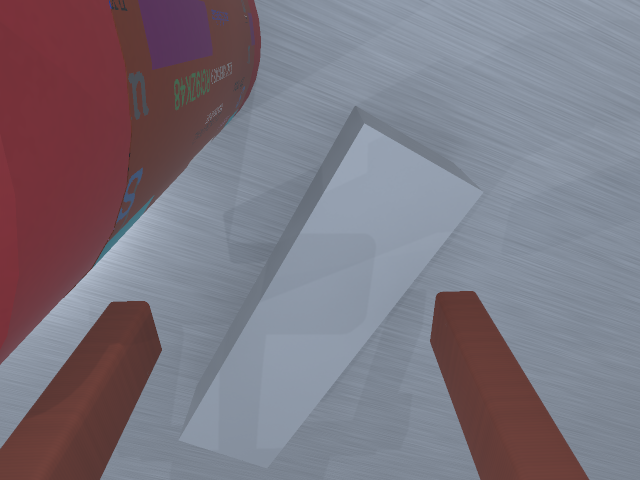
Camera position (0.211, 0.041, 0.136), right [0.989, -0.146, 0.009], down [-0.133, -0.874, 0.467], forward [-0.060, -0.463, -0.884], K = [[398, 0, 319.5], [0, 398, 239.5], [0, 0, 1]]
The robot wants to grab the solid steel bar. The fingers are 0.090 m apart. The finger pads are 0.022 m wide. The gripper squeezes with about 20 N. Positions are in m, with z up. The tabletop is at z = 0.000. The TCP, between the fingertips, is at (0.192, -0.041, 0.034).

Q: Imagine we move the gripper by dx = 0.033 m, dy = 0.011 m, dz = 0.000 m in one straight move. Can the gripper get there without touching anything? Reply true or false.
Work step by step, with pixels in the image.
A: Path of the gripper's tip: (294, 322) to (392, 283)
Height above the table: 0.034 m to 0.034 m
Nothing is in the way.
Answer: true
